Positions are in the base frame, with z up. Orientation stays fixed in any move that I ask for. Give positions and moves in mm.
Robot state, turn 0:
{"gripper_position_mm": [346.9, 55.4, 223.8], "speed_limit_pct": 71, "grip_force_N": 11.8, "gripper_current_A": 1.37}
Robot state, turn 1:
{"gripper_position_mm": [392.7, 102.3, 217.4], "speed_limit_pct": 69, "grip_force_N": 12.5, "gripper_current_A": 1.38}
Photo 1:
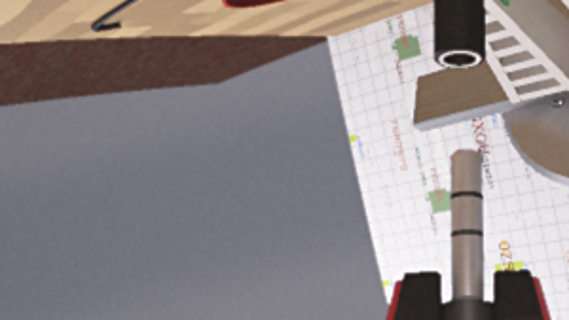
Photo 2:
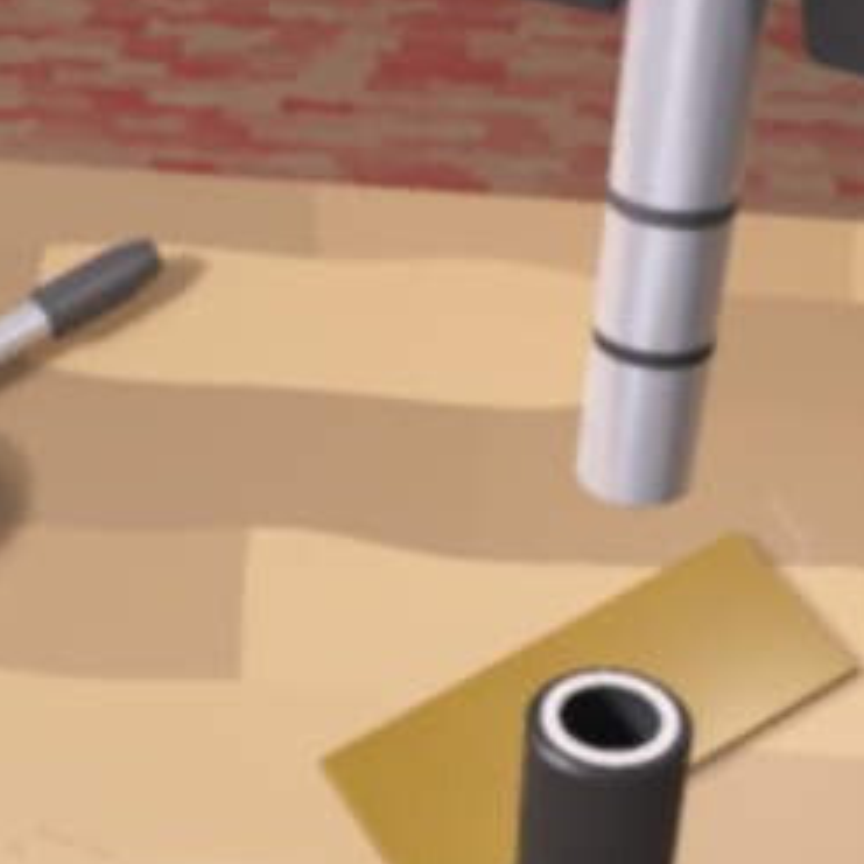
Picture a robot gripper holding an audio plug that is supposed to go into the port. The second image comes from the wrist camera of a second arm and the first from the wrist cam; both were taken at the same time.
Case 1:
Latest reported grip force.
12.5 N
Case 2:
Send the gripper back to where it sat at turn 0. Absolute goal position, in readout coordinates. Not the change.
[346.9, 55.4, 223.8]
